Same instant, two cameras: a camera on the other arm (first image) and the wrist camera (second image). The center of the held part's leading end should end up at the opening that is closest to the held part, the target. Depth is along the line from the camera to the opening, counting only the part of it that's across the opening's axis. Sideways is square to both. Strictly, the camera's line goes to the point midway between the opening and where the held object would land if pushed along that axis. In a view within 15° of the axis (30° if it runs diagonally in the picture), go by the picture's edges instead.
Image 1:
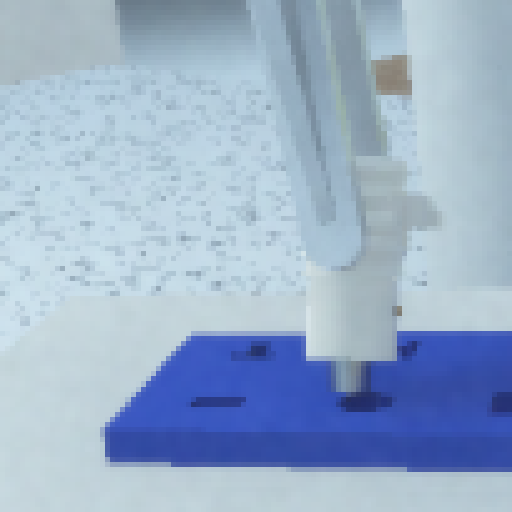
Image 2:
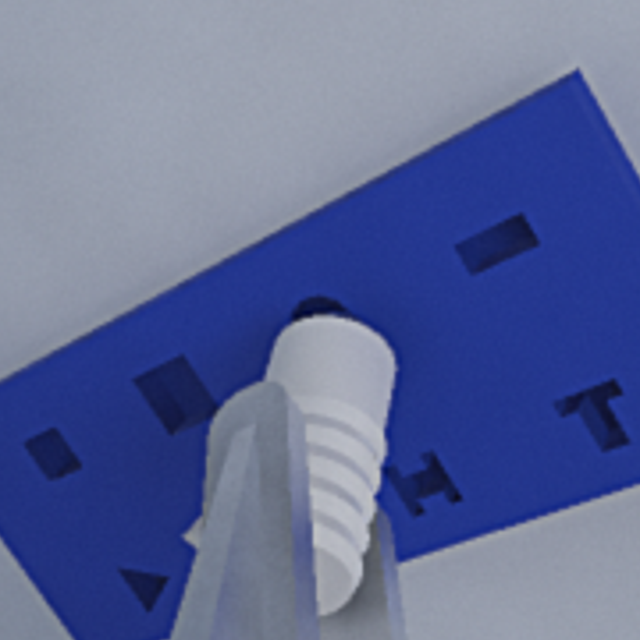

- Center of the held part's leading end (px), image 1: (349, 391)
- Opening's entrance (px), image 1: (365, 401)
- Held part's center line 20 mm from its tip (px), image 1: (353, 283)
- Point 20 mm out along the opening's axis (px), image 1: (357, 297)
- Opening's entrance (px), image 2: (322, 327)
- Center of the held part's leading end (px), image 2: (341, 331)
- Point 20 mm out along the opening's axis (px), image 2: (268, 392)
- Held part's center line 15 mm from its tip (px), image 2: (322, 409)
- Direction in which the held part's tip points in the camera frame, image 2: [0.20, -0.69, 0.70]
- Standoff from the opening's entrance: 1.4 mm
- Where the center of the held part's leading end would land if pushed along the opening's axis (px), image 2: (345, 326)
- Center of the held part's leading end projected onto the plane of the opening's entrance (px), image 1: (350, 399)

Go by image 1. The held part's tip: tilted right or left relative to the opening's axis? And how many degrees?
6.4° left

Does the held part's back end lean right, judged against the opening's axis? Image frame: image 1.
Yes

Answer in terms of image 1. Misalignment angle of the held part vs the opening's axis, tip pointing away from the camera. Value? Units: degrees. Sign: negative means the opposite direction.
-18.5

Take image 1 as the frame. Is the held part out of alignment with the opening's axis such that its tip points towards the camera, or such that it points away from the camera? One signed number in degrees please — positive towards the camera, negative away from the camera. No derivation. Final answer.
18.5

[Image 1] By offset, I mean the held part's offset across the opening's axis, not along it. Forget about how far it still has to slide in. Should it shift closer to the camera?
Yes

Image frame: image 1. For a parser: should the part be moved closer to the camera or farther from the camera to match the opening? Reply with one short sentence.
It should be moved closer to the camera.

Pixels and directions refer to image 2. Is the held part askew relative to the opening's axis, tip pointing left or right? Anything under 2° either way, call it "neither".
Left

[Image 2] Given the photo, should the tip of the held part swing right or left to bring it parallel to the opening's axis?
Right
